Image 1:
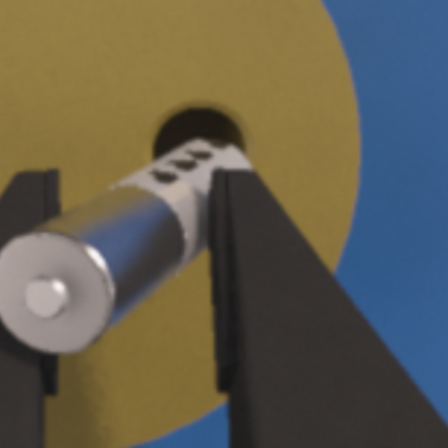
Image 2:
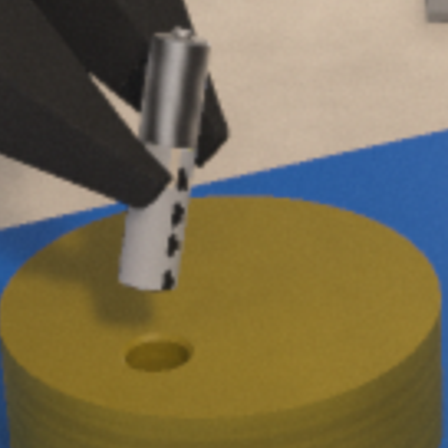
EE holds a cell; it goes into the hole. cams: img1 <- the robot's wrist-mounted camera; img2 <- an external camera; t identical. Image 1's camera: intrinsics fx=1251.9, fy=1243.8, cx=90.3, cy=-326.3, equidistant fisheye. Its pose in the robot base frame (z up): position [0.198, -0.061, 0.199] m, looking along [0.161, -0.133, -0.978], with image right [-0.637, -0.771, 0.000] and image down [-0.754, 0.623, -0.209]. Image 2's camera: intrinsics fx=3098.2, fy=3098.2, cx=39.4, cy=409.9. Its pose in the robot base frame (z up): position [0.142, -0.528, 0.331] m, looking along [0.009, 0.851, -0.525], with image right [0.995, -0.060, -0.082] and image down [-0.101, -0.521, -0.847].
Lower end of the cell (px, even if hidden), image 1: [209, 183]
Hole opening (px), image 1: [199, 153]
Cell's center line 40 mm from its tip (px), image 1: [69, 281]
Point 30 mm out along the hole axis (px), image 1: [226, 205]
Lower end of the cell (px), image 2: [147, 285]
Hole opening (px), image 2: [156, 352]
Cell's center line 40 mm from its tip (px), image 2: [178, 60]
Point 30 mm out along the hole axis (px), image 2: [146, 203]
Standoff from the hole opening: 13.5 mm
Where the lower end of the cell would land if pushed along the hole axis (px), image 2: [151, 350]
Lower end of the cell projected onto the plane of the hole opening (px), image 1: [199, 162]
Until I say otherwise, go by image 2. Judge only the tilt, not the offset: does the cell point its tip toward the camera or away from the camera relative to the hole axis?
Toward
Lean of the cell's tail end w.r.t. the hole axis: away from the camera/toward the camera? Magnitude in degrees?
Away, 18°
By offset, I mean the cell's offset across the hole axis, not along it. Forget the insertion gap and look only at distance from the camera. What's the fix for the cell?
Move it toward the camera.
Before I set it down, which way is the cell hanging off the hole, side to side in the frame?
Left
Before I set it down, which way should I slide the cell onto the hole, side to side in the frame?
Right
